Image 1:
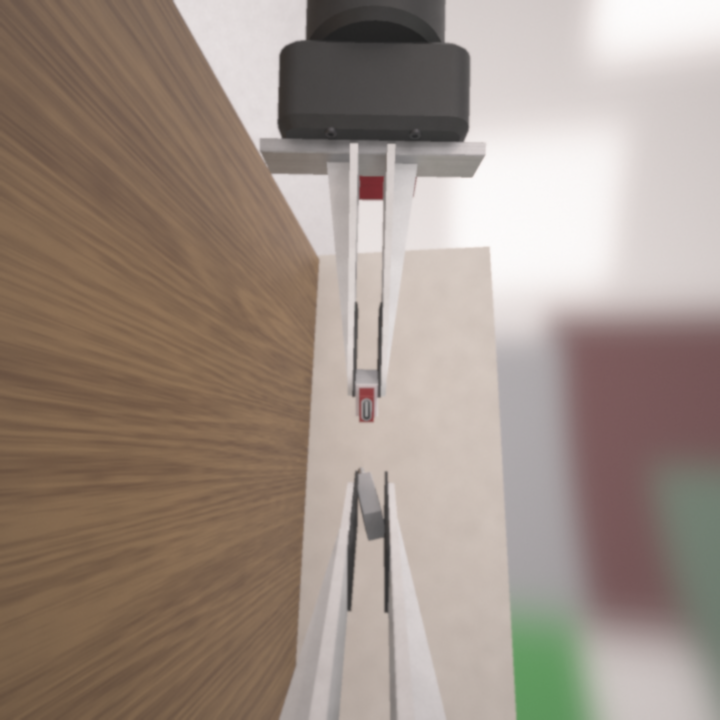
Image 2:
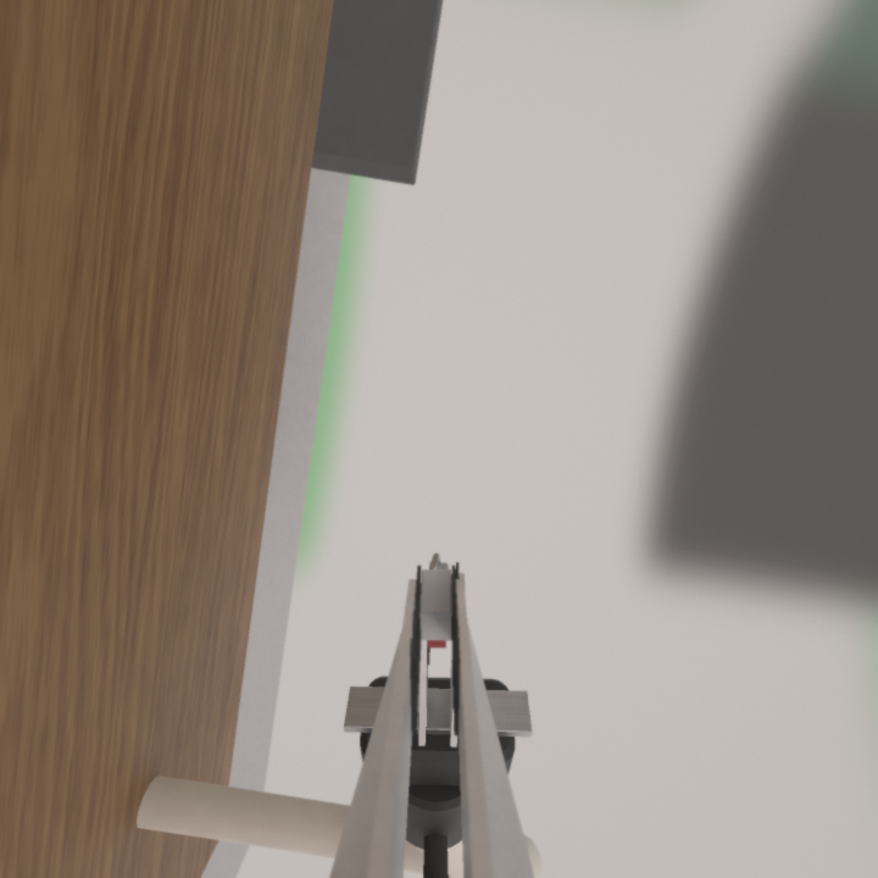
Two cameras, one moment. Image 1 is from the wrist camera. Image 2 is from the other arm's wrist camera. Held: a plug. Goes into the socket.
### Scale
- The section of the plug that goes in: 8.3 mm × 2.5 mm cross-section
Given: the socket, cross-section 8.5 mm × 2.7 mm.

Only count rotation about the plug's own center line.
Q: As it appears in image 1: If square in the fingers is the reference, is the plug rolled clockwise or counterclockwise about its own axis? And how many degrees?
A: Counterclockwise, 9 deg
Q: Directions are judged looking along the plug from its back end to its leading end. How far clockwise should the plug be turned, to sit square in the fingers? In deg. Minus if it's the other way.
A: +9
